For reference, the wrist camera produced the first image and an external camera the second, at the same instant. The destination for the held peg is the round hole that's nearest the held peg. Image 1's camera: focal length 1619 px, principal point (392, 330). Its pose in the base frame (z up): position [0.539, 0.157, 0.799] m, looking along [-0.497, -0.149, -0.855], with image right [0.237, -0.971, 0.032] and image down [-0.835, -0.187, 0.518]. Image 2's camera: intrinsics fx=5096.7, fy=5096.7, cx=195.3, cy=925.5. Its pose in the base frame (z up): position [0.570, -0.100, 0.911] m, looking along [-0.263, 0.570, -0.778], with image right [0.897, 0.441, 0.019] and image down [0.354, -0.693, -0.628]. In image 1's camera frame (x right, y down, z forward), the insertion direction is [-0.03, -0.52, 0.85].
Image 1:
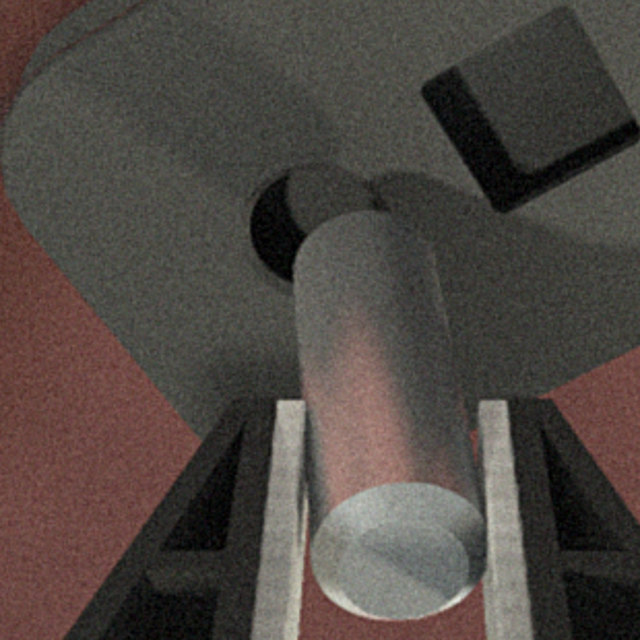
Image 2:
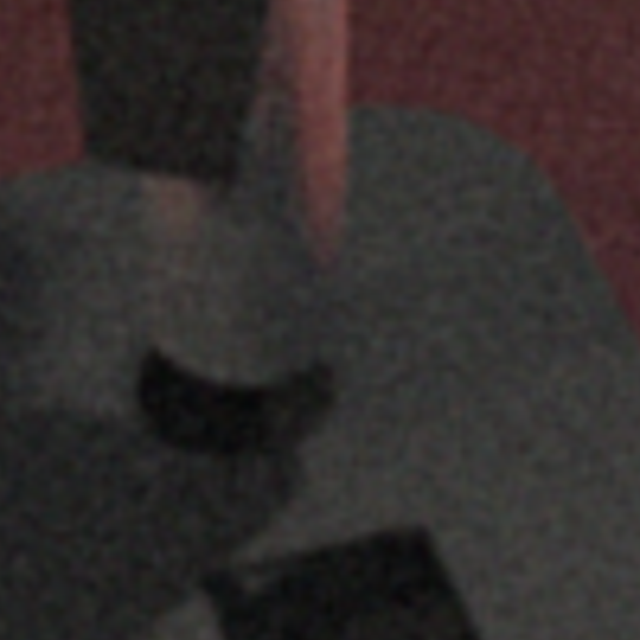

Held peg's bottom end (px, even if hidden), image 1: (363, 262)
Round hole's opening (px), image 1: (316, 233)
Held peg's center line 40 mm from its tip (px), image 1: (397, 520)
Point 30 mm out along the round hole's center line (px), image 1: (313, 388)
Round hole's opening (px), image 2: (231, 380)
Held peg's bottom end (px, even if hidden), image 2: (247, 330)
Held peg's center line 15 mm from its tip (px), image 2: (243, 179)
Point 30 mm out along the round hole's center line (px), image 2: (242, 69)
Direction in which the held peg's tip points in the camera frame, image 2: [0.03, 0.59, 0.80]
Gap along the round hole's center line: 10.2 mm
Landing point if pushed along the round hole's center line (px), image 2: (243, 431)
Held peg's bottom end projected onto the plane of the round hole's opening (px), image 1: (361, 215)
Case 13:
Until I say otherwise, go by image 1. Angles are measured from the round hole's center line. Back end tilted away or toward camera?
away
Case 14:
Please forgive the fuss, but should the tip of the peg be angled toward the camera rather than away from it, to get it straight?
No
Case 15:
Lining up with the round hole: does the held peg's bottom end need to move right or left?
Left
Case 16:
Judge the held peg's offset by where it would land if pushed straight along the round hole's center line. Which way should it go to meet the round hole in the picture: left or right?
Left
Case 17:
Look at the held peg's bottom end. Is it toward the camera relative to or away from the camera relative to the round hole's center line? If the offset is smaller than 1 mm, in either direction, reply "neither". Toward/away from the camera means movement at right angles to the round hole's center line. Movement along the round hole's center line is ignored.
Toward
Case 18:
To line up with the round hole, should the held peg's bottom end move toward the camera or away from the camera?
Away
